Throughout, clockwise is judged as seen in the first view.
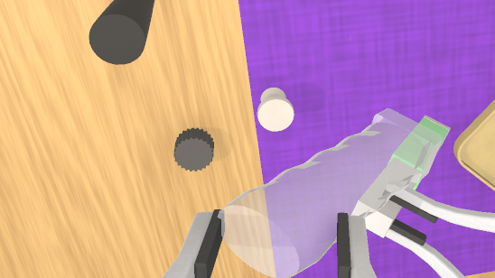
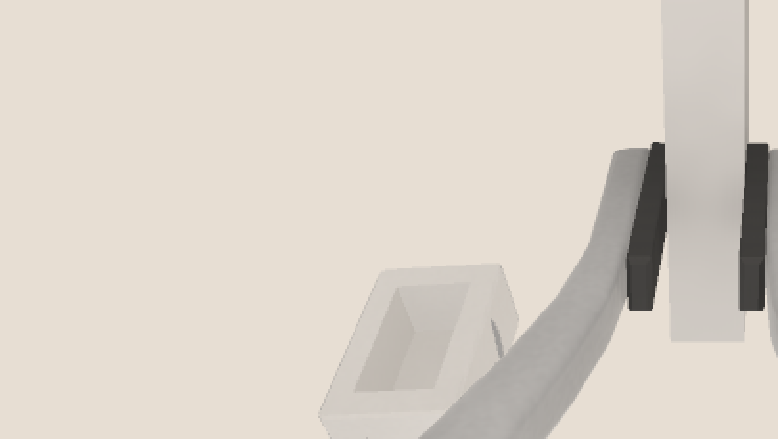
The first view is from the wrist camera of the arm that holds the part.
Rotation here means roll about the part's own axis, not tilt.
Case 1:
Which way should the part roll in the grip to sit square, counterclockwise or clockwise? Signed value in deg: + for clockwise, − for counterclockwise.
-17
